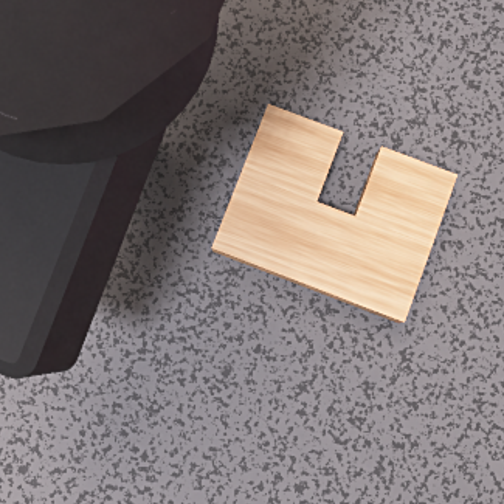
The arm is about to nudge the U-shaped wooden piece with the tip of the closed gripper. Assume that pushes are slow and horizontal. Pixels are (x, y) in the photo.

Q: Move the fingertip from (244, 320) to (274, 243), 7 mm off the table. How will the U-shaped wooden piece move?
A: It slides, and turns clockwise by about 15° (seen from above).
